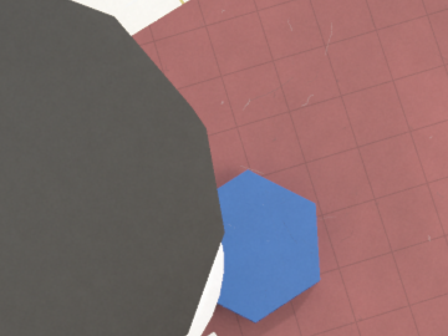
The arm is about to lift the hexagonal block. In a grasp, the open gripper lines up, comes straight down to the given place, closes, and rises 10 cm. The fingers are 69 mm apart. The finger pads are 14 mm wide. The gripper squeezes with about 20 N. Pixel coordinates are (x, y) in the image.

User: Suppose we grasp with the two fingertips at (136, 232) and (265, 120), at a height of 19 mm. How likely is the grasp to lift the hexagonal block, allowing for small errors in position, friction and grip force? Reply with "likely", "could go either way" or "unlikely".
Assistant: unlikely
